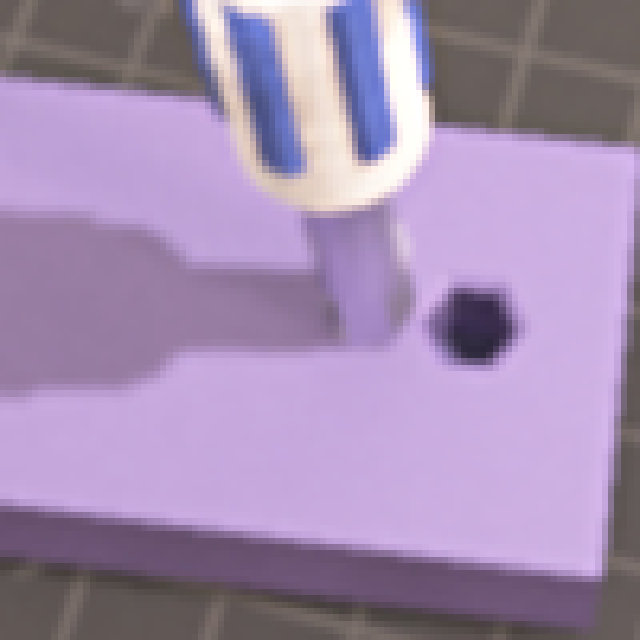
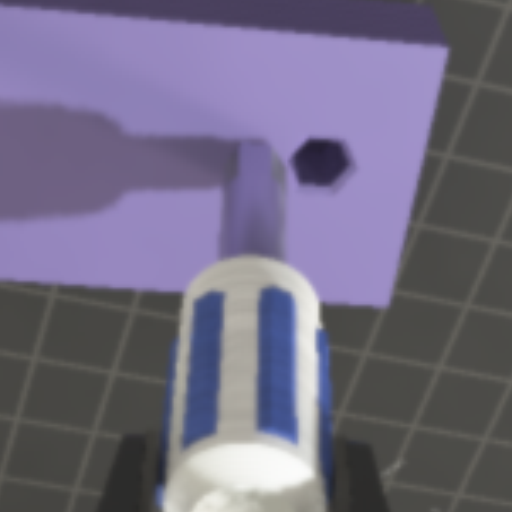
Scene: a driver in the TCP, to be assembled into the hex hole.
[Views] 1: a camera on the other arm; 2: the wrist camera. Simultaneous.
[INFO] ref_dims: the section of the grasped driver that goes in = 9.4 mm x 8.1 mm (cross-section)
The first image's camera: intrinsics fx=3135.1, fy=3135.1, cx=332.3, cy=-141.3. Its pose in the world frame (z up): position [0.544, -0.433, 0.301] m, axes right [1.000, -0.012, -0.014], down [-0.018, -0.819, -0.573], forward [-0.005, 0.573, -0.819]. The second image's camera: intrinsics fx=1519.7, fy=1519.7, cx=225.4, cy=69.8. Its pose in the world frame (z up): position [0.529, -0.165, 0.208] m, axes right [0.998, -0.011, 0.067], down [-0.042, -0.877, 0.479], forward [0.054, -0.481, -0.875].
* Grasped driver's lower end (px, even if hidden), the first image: (371,310)
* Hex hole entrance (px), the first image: (469,321)
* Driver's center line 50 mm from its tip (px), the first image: (312,48)
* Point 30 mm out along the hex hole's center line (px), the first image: (476,176)
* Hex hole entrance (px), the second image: (319,166)
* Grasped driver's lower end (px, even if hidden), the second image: (255,164)
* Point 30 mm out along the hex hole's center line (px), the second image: (346,285)
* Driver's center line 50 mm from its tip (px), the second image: (248,379)
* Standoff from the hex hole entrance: 0.6 mm
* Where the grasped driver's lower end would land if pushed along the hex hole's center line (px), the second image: (254,162)
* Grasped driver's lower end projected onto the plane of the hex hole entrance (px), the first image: (371,312)

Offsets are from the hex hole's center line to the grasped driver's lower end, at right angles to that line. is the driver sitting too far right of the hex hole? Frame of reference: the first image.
no

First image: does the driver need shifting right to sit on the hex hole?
yes

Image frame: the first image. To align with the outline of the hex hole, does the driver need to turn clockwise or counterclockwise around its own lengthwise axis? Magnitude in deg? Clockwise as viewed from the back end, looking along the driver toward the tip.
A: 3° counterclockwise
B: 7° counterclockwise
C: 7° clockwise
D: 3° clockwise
C

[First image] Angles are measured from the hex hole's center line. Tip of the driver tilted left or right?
Right

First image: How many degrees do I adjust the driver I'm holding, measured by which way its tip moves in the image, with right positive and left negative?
-6°

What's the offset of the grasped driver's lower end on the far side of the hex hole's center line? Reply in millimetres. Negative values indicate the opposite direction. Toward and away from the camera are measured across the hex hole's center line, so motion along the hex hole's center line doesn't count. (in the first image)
0.7
